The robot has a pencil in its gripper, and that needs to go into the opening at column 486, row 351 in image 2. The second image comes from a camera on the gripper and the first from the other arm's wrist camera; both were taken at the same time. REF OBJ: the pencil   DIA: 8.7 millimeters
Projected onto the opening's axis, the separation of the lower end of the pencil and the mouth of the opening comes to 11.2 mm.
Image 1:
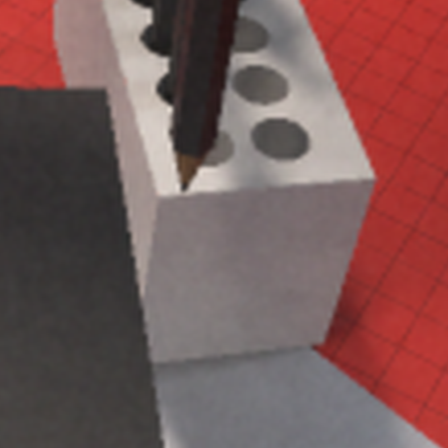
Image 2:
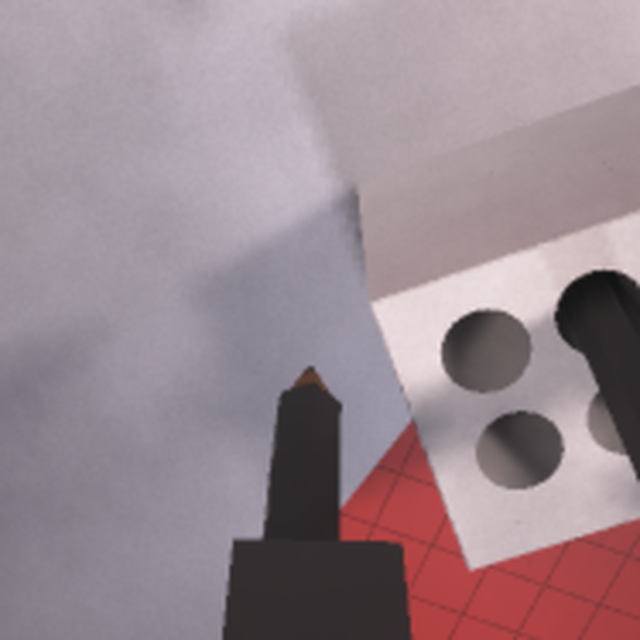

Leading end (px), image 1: [183, 191]
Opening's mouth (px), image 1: [203, 145]
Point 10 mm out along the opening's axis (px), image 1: [210, 110]
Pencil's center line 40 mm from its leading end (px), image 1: [208, 32]
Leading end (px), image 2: [310, 368]
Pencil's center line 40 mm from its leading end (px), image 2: [301, 518]
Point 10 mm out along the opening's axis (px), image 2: [494, 380]
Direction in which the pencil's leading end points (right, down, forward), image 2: [0.02, -0.44, 0.90]
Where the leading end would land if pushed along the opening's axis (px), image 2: [310, 336]
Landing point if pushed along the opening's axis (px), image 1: [177, 230]
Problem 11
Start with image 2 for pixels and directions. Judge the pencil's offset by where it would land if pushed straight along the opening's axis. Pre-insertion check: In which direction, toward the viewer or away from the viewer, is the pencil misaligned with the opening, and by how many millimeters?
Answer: Toward the viewer, 6.0 mm
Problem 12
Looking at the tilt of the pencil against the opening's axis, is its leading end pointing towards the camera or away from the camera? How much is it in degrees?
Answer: Away, 0.5°
